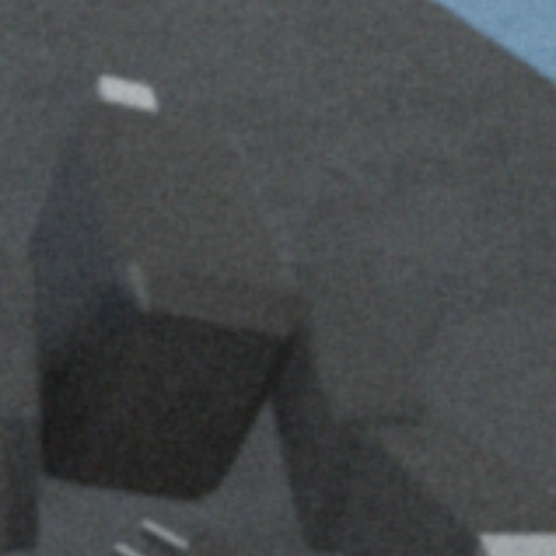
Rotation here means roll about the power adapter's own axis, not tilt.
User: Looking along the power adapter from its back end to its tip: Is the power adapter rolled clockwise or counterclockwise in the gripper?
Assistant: clockwise

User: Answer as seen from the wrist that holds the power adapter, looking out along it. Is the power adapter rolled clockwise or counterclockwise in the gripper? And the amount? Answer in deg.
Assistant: 17 degrees clockwise

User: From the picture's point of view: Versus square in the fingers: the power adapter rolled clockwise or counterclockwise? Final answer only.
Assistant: clockwise
